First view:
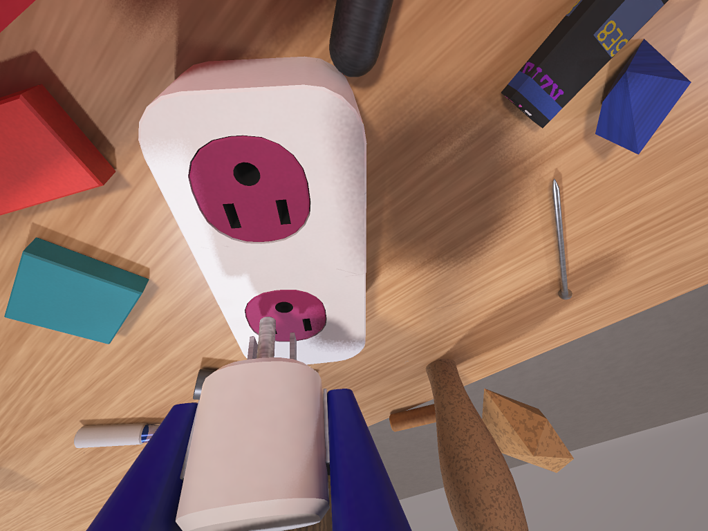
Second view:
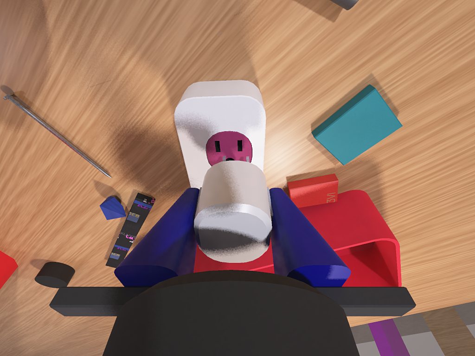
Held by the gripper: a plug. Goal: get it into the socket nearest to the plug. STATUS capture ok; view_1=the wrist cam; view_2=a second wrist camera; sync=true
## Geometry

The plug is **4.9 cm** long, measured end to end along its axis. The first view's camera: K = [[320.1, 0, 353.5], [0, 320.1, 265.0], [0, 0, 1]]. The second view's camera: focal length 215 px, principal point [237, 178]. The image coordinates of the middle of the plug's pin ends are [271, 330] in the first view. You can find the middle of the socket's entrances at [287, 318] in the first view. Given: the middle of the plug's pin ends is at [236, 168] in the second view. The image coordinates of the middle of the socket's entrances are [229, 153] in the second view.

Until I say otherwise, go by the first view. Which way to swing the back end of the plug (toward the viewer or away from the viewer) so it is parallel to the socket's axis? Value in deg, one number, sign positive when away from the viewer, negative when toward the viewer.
-3

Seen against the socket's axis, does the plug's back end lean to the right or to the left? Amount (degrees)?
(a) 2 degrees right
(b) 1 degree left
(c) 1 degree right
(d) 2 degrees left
a

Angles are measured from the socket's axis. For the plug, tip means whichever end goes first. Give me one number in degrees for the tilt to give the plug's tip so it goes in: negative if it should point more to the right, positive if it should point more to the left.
-2°

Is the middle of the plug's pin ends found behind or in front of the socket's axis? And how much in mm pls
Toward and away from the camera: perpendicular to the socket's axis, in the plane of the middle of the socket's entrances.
In front, 3.8 mm

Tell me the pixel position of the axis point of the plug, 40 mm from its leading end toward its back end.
[262, 478]

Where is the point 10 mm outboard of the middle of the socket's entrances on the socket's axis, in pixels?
[285, 343]

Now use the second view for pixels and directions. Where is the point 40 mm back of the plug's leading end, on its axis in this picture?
[233, 222]

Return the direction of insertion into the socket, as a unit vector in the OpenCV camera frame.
[0.00, -0.65, 0.76]

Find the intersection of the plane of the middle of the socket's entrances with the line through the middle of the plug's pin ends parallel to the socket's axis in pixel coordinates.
[236, 160]

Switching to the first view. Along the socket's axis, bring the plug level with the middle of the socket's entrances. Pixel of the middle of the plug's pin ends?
[273, 310]

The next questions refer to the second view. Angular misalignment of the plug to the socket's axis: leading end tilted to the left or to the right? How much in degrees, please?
Right, 1 degree
